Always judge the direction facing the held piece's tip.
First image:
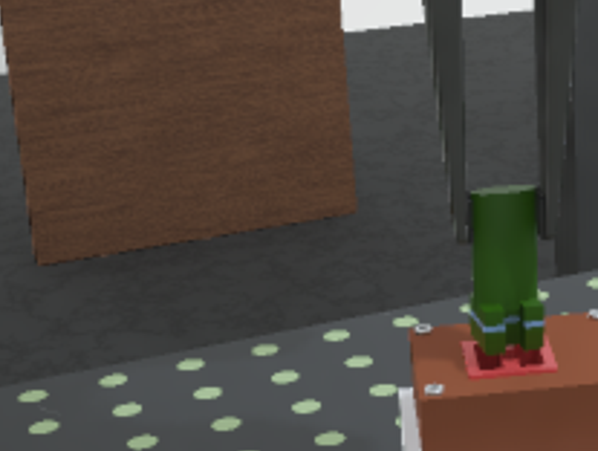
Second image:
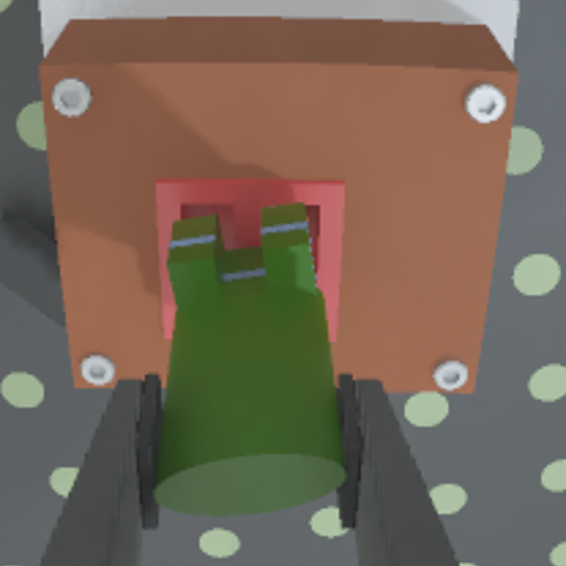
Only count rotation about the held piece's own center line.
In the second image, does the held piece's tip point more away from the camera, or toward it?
Away

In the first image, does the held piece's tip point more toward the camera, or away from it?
Away

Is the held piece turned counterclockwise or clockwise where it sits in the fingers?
Clockwise

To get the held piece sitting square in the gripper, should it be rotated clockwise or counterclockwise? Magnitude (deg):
Counterclockwise, 9 degrees
